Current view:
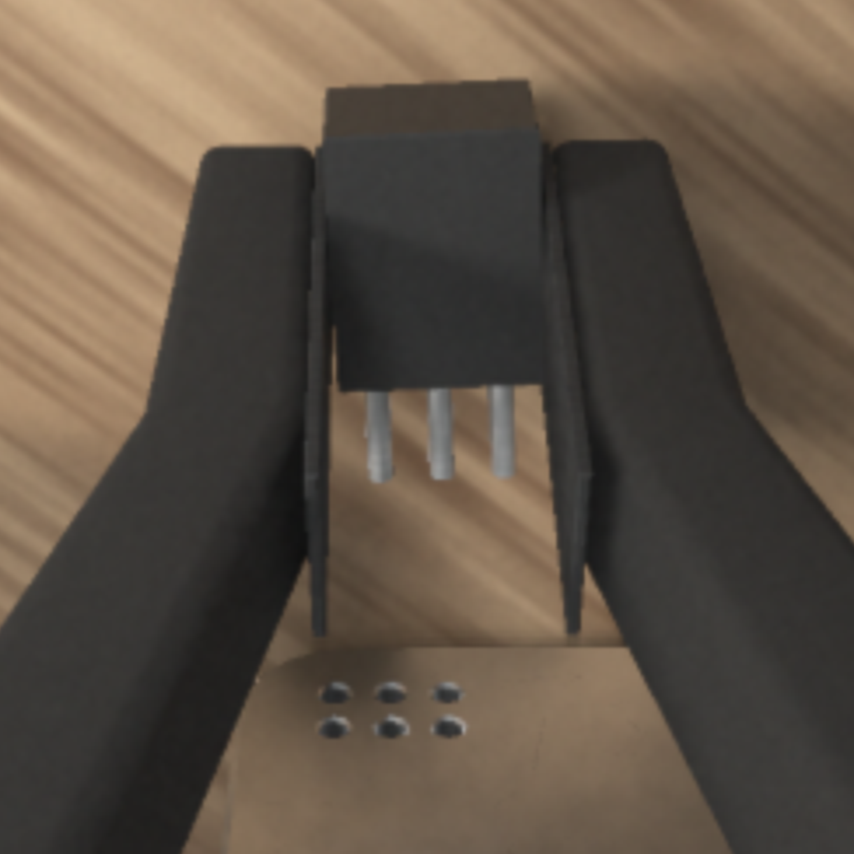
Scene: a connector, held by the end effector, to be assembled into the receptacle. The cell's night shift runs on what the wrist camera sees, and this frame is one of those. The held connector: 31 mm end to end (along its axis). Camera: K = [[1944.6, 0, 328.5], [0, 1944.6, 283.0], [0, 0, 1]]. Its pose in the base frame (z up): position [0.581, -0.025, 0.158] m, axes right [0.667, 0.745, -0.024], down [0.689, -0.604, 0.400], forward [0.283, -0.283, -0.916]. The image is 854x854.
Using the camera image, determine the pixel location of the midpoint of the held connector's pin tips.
x=441, y=457

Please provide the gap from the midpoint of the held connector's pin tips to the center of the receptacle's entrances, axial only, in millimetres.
26.1

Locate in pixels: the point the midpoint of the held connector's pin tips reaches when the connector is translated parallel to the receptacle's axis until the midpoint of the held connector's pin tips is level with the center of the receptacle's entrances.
x=441, y=715

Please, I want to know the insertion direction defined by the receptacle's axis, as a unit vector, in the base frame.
[0.76, -0.65, 0.00]

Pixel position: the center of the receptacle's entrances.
x=390, y=709

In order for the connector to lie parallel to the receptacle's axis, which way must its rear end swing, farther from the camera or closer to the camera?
Farther

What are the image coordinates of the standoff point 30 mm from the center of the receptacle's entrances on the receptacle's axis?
x=386, y=412

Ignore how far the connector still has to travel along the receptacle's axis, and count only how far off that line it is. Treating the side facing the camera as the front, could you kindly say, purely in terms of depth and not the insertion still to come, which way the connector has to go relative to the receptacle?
Toward the back

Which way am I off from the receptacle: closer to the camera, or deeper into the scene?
Closer to the camera.

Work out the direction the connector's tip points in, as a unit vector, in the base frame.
[0.78, -0.62, -0.04]

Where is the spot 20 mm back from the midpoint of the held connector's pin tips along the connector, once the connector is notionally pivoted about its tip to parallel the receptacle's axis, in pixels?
x=441, y=237
